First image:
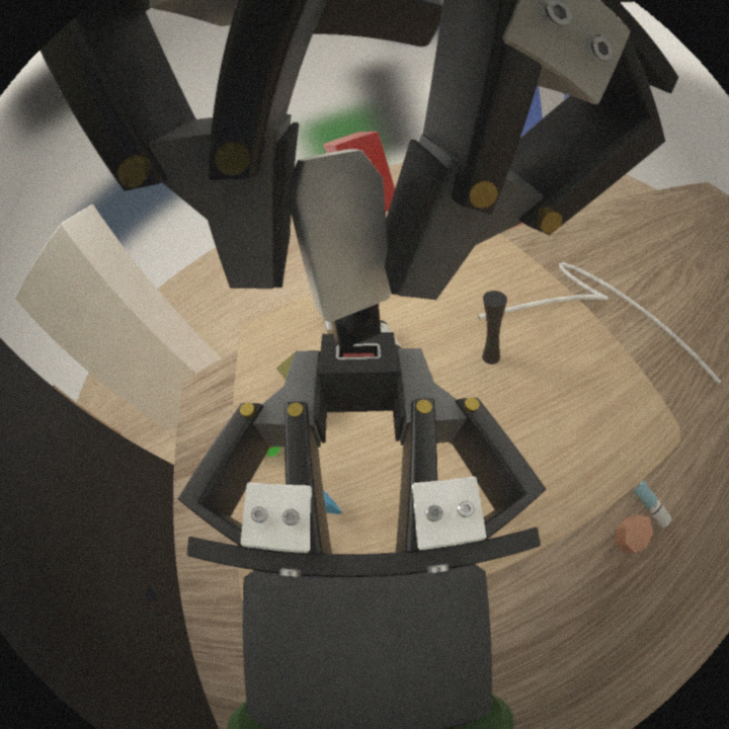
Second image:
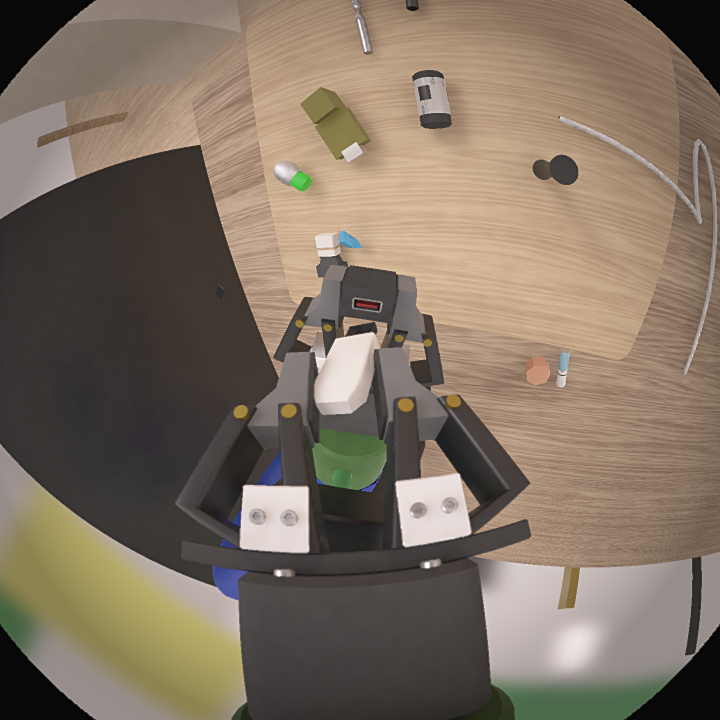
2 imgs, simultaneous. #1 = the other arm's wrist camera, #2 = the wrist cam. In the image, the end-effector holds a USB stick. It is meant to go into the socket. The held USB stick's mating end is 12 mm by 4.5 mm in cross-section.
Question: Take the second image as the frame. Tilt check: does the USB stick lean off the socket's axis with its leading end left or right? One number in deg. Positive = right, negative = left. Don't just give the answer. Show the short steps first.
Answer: Leading end at (363, 328)
30 mm back along its center line: (346, 373)
If it were straight, that would be at (354, 377)
The difference has a component of 8.8 px left
At about 2.82 px/mm, that's 8.8 / 2.82 = 3.1 mm
Its back end leans asin(3.1 / 30) = 6° that way, so its leading end points right
Final answer: 6
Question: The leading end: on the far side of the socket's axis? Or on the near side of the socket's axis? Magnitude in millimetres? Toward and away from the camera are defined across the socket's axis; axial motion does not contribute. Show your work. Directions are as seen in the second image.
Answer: The second image: leading end at (363, 328), socket at (367, 305)
The first image: leading end at (358, 337), socket at (358, 351)
Let g be the gap along the axis, d the offset away from the second image's camera, and s the offset to the right in the second image
s ≈ 0.3 mm
In the second image it looks 10.2 mm out along the axis: 0.52 g + 0.85 d = 10.2
In the first image it looks 3.8 mm out along the axis: 0.66 g - 0.75 d - 0.03 s = 3.8
Solving: g = 11.4 mm, d = 5.0 mm
Final answer: Far side, 5.0 mm
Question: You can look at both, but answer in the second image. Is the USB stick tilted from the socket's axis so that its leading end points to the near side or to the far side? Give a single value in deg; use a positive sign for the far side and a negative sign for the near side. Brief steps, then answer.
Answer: If it were straight, the USB stick would be seen about 36° from end-on
It's seen about 34° from end-on
Its back end leans 36 - 34 = 2° to the near side, so its leading end points to the far side
Final answer: 2
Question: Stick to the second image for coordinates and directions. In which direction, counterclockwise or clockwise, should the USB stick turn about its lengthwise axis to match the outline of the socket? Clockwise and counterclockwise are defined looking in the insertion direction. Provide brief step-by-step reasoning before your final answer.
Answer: Across its leading end, its midline runs from (351, 330) to (376, 325)
Matched to the socket, that would run from (350, 325) to (376, 331)
So it's rolled about 25° counterclockwise
Final answer: Clockwise
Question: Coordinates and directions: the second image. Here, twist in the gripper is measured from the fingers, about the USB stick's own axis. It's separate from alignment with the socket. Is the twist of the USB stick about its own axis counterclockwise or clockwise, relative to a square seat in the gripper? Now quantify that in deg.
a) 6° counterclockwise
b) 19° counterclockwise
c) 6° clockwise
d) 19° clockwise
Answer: b
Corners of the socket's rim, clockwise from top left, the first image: (338, 346), (377, 345), (378, 356), (338, 357)
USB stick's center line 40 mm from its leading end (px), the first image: (334, 187)
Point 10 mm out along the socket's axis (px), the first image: (357, 328)
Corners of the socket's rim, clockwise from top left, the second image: (354, 298), (381, 302), (379, 311), (353, 307)
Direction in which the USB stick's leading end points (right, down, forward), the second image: [0.21, -0.62, 0.76]
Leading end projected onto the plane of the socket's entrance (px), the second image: (366, 314)
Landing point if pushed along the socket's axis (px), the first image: (359, 363)
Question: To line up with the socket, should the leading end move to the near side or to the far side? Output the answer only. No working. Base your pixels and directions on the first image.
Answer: Far side
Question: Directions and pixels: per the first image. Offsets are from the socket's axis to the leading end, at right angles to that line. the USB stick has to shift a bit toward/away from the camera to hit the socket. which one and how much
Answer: away, 5.0 mm
